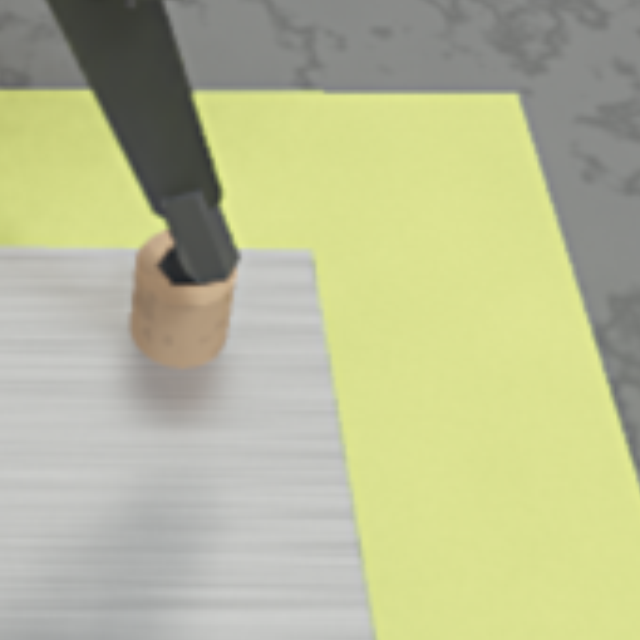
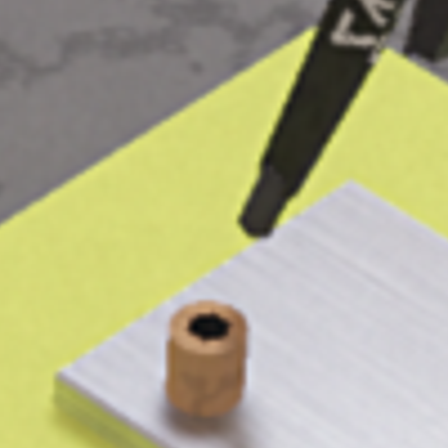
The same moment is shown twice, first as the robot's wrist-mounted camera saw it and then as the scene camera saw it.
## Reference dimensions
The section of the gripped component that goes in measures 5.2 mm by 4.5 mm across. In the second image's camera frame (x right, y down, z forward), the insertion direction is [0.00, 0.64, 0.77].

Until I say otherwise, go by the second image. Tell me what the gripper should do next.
Tilt the gripped component's top 15 deg to the left and 13 deg away from the viewer, pivoting on its tip. Move the gripped component 5 mm to the left and 7 mm toward the viewer. Then push it straight in.
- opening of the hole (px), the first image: [185, 266]
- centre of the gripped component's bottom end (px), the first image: [213, 264]
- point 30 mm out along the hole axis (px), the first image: [212, 36]
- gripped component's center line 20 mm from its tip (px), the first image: [151, 113]
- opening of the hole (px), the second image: [208, 327]
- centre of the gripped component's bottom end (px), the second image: [255, 224]
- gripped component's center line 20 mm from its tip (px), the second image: [307, 121]
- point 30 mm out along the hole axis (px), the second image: [222, 125]
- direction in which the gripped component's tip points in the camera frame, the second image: [-0.23, 0.43, 0.87]
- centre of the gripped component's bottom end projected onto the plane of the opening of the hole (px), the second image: [250, 291]
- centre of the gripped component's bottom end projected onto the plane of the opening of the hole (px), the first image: [203, 336]
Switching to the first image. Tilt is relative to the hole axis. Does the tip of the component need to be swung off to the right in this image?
No.
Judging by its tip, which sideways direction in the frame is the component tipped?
Right
